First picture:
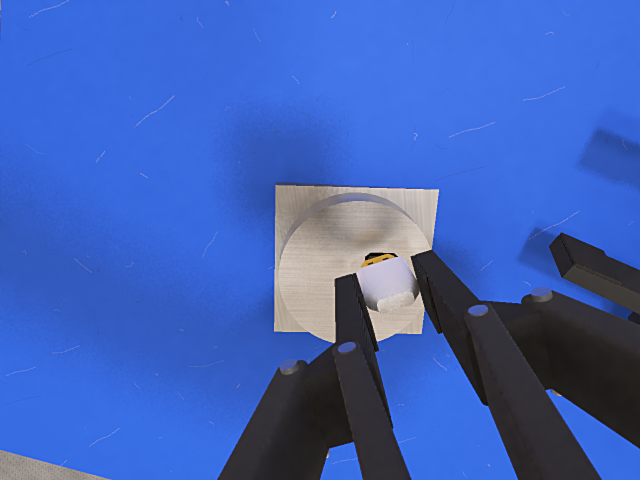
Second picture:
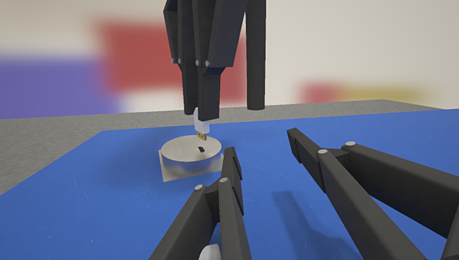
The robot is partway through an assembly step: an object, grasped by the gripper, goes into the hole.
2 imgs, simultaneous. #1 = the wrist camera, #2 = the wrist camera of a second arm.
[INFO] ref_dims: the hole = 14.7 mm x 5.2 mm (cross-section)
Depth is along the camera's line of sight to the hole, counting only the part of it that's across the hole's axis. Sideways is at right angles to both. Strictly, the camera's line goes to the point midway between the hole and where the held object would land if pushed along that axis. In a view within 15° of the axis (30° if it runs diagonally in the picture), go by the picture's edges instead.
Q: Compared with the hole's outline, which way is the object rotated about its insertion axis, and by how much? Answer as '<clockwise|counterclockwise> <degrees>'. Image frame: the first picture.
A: counterclockwise 20

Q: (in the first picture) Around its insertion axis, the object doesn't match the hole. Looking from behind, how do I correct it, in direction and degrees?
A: Clockwise by 20°

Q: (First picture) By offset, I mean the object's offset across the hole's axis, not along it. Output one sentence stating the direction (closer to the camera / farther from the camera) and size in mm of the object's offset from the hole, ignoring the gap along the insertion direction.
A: The object is 4.2 mm closer to the camera.

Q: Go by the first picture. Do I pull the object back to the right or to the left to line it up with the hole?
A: right

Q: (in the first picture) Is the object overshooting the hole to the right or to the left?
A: left

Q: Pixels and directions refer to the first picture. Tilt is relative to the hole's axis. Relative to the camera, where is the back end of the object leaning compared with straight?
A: Away from the camera

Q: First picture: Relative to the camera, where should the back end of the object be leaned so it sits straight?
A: Toward the camera
